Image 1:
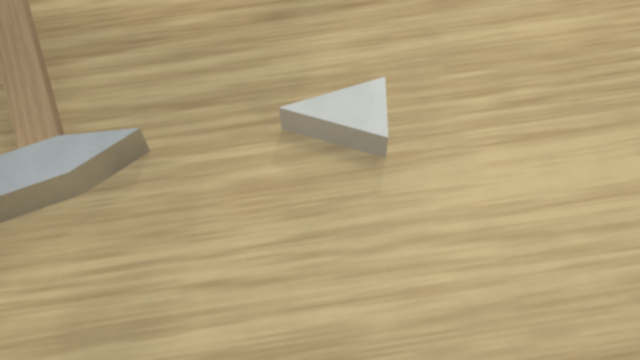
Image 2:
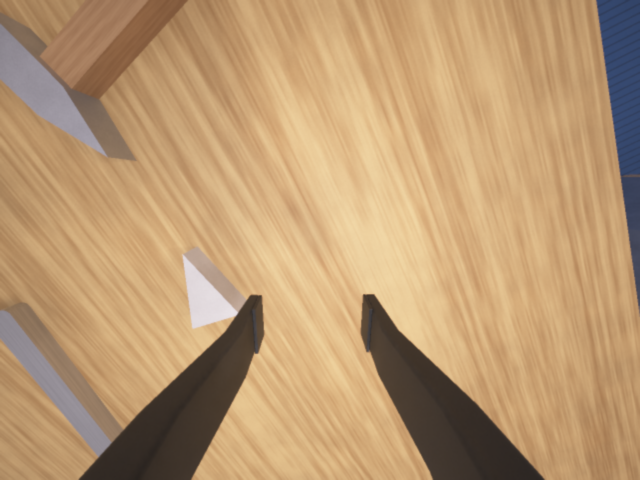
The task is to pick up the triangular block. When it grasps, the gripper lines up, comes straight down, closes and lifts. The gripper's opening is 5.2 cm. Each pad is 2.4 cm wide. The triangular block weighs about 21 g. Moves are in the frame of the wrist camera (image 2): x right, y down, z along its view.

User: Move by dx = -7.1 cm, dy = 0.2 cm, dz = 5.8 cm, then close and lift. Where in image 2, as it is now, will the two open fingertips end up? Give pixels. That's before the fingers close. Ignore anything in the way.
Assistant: [191, 293] and [258, 292]

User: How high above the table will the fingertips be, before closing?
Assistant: 1.1 cm

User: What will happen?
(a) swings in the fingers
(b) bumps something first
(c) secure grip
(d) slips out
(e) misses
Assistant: c

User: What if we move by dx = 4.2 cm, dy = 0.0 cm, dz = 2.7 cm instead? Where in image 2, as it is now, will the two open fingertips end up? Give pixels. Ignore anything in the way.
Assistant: [339, 300] and [417, 300]

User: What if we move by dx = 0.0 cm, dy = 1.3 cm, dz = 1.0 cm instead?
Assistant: [268, 332] and [358, 331]

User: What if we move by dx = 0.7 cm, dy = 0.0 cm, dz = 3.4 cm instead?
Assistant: [286, 298] and [362, 297]

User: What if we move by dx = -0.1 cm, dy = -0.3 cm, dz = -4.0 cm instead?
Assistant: [232, 344] and [379, 342]
